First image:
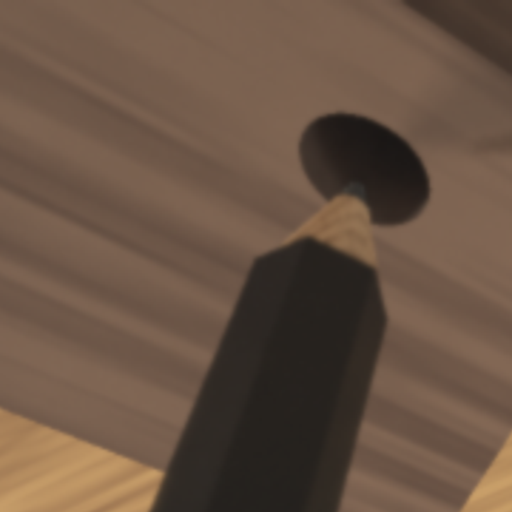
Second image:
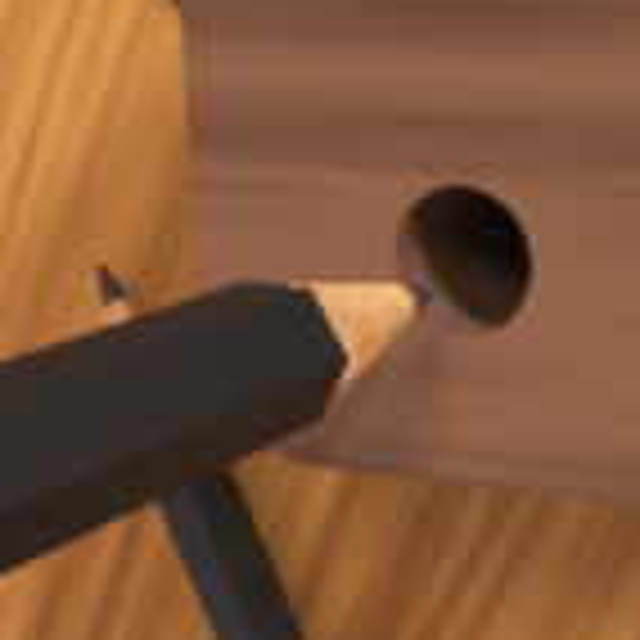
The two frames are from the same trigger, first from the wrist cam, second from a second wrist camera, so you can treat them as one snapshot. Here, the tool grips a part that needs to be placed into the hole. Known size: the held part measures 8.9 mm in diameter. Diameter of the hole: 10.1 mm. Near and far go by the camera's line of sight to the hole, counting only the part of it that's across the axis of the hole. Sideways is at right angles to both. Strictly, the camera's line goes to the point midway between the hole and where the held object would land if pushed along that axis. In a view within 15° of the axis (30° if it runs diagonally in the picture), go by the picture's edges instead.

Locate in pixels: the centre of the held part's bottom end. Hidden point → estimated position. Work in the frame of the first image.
[357, 187]
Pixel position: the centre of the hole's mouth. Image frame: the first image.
[365, 171]
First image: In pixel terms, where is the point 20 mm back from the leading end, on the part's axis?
[314, 317]
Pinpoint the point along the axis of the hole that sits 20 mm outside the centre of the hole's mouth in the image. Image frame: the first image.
[297, 296]
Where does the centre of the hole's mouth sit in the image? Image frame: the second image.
[462, 261]
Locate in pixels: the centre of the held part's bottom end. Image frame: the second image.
[429, 292]
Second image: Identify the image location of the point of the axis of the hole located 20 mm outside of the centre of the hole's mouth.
[309, 307]
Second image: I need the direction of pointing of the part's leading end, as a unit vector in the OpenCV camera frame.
[0.41, -0.34, 0.85]
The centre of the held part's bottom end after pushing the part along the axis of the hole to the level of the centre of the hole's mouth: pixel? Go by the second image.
[461, 281]
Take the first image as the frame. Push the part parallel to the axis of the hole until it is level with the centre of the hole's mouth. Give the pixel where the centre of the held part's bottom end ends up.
[372, 160]
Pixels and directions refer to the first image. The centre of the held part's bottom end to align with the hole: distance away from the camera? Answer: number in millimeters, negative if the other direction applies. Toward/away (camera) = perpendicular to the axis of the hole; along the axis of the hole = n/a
1.3
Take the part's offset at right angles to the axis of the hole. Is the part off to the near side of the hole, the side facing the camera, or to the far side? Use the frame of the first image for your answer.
near
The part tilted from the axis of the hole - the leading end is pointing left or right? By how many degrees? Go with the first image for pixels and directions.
4° left
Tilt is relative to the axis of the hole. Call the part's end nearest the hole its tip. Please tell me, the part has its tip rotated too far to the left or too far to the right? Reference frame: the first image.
Too far to the left.
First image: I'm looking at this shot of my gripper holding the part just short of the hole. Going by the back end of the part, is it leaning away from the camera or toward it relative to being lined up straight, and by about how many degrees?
Toward the camera, 4°
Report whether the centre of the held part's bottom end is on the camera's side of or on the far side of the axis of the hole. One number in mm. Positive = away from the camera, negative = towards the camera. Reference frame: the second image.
0.5
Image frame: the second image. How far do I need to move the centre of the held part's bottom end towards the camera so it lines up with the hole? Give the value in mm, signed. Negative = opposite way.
0.5
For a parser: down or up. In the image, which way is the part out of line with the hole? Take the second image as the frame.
down
